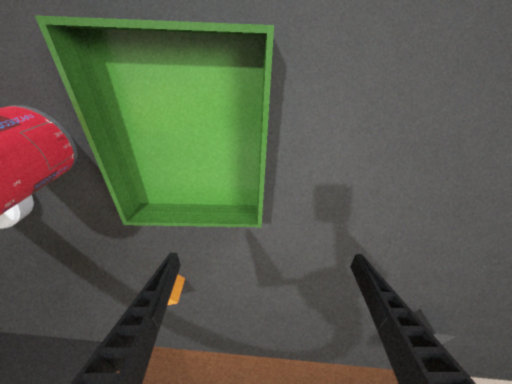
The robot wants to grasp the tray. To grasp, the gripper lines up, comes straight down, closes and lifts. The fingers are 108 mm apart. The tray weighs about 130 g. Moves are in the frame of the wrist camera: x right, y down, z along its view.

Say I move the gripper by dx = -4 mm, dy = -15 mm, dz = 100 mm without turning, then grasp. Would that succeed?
No.

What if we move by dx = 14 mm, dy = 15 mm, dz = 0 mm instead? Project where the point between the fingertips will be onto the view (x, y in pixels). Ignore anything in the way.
(288, 283)

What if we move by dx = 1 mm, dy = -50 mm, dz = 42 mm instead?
(264, 182)

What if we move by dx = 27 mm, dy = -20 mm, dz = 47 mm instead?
(295, 218)

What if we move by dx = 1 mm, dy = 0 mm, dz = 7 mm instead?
(267, 256)

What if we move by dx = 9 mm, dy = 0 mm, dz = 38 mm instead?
(275, 244)

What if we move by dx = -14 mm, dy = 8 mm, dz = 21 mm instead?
(245, 261)

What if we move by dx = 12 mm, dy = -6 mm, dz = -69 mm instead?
(318, 310)

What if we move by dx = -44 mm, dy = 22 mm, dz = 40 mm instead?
(209, 271)
